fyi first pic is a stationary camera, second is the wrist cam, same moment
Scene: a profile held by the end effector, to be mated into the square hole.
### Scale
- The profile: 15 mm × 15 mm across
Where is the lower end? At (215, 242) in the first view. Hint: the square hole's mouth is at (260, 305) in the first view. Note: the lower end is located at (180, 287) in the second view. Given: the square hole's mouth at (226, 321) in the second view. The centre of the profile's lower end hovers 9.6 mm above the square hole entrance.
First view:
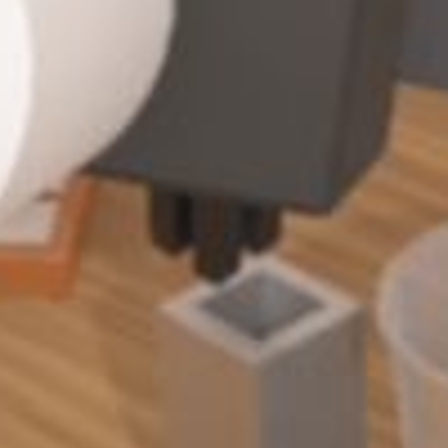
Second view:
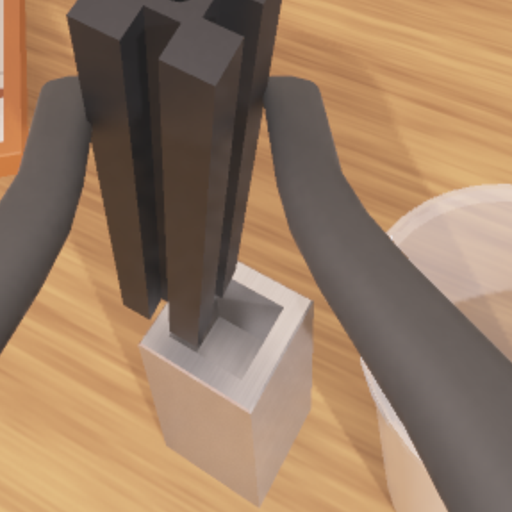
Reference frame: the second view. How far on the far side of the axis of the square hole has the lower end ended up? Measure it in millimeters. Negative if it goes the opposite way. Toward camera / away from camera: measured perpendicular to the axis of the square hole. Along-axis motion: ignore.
3.0
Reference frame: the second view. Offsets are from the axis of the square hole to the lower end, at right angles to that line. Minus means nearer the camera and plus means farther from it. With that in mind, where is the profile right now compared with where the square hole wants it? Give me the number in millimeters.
+3.0 mm
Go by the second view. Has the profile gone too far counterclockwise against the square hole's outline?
Yes
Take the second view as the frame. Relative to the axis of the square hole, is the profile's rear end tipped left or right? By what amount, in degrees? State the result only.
4 degrees right
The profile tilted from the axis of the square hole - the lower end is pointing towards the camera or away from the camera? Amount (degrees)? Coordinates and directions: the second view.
13 degrees away
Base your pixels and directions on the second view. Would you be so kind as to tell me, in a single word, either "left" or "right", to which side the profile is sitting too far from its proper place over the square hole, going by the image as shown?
left
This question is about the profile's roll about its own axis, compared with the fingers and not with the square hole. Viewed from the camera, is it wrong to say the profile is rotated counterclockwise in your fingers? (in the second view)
Yes
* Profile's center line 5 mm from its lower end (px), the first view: (215, 219)
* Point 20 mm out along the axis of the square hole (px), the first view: (258, 197)
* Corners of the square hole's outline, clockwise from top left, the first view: (192, 305), (262, 268), (329, 305), (258, 343)
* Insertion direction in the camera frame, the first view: [0.03, 0.89, 0.46]
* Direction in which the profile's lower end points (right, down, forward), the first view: [-0.01, 0.76, 0.65]
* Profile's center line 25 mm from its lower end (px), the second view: (180, 242)
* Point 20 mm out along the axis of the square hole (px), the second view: (220, 267)
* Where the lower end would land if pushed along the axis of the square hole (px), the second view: (184, 312)
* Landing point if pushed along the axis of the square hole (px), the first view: (216, 292)
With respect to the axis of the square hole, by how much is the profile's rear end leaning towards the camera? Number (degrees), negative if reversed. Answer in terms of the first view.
13
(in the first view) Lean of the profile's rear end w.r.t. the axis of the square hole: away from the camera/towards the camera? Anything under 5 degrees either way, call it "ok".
Towards
